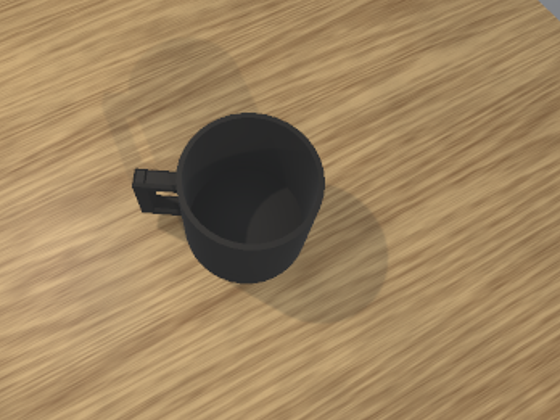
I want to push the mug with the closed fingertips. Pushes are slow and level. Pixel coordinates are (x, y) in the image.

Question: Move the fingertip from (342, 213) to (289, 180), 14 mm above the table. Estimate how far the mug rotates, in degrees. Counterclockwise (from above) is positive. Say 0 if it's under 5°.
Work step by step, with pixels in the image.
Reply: In the image, it goes mostly left.
The center of mass is at (238, 205). Projected to the push's height, it's at (237, 215).
The push's line passes above the center of mass.
Pushing left, above the center of mass, turns it counterclockwise.
Answer: 13
